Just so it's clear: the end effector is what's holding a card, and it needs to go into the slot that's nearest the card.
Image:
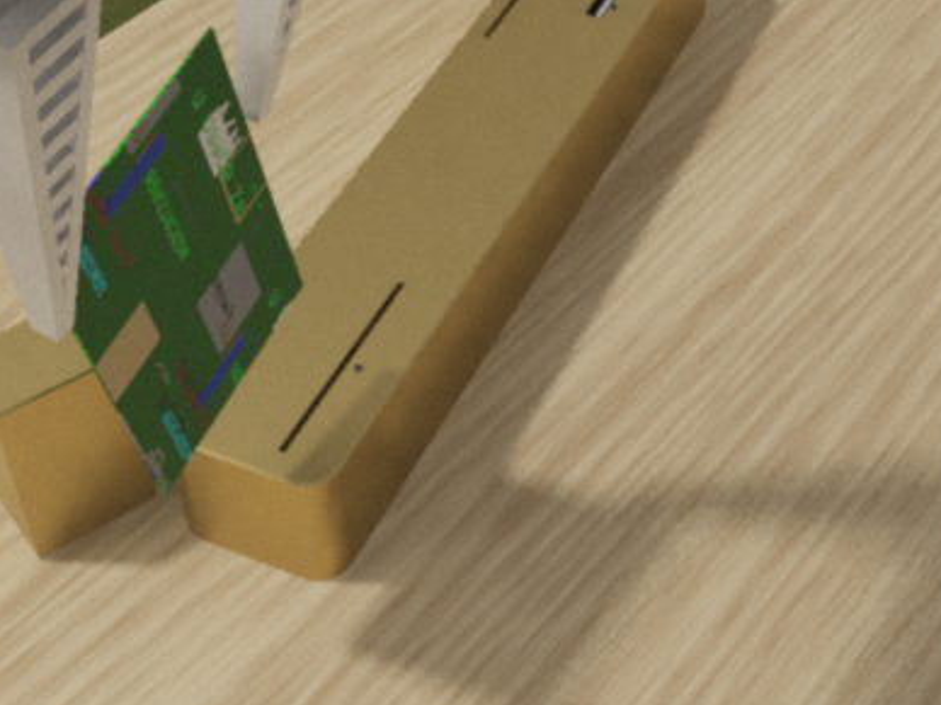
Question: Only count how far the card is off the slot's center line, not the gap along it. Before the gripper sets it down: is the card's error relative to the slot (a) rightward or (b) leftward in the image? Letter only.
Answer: b
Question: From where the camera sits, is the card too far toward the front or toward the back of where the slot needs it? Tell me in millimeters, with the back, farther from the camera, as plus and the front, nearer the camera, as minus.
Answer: -20.4 mm
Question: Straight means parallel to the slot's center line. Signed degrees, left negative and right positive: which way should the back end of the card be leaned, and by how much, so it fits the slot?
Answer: +7°
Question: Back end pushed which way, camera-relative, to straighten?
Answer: Away from the camera.
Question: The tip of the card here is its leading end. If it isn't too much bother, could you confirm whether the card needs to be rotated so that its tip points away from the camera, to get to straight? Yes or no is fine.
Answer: No
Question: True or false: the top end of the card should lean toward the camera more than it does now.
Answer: False
